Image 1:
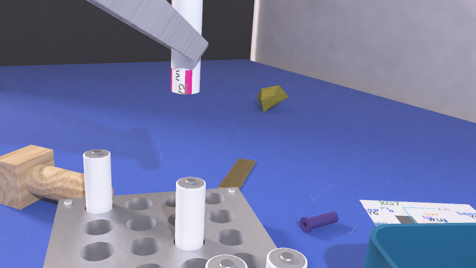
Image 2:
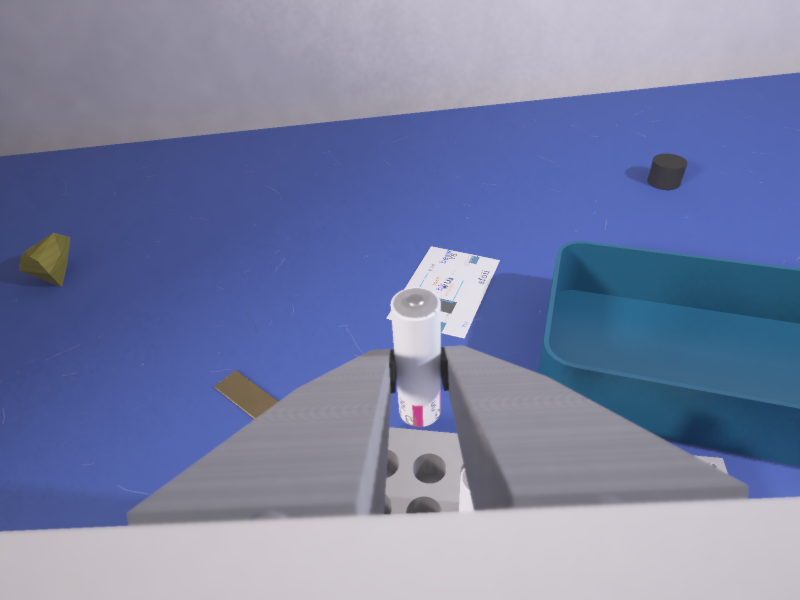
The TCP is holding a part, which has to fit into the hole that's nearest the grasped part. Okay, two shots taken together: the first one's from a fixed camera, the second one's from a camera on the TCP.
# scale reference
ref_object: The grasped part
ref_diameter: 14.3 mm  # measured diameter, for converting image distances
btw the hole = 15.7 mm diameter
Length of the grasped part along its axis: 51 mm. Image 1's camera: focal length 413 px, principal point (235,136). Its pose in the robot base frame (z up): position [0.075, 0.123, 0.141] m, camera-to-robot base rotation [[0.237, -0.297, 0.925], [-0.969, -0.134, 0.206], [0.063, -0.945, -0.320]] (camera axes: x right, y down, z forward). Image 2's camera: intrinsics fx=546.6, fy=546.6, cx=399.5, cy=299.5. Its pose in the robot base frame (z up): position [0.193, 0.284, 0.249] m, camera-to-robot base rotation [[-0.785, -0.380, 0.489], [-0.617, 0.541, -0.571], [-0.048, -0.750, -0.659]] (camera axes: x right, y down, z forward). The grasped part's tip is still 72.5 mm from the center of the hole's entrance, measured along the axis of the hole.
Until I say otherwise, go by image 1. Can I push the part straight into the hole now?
Yes. It's lined up and straight, so push it straight in.
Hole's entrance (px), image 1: (182,219)
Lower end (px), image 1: (185,91)
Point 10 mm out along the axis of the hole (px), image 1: (182,203)
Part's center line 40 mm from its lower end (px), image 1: (187,7)
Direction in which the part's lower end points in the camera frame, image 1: [-0.06, 0.95, 0.32]
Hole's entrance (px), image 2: (424,513)
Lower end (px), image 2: (419,410)
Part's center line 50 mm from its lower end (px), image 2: (415,302)
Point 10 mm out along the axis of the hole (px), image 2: (423,501)
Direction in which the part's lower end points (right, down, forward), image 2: [0.05, 0.75, 0.66]
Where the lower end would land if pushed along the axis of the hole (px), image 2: (424,513)
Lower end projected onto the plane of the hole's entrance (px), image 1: (182,219)
